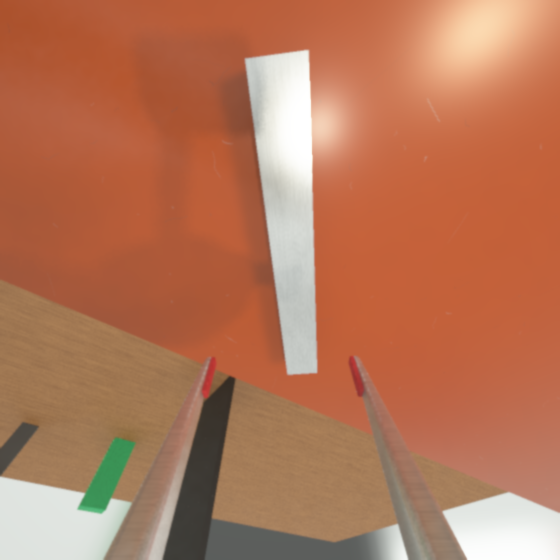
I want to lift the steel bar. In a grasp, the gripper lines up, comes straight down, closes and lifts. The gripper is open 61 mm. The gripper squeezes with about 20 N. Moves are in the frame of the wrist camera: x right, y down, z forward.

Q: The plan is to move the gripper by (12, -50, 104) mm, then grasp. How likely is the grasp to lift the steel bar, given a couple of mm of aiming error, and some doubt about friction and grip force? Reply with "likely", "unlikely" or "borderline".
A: borderline

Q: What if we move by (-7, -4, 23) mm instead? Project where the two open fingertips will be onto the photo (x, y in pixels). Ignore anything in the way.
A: (214, 338) and (323, 337)

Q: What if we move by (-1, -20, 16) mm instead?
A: (222, 311) and (338, 310)
